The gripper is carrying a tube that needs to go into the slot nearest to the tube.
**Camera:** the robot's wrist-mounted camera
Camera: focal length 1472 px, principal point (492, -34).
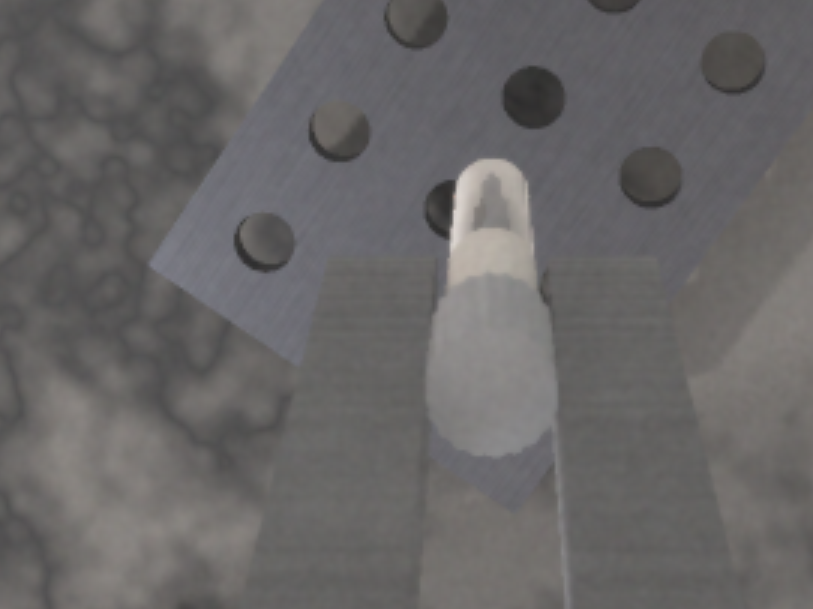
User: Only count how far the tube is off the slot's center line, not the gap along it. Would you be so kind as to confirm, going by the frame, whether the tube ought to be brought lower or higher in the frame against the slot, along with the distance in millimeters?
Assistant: Higher, 2.3 mm

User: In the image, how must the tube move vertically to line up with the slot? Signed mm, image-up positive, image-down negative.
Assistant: +2.3 mm

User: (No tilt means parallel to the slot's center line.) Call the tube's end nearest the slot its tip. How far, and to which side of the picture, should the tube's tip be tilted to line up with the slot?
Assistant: 5° to the right

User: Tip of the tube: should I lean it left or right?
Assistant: Right.

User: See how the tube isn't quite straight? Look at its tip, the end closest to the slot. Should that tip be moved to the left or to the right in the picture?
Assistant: Right

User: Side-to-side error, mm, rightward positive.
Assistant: -2.8 mm

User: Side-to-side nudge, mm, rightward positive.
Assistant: 2.8 mm
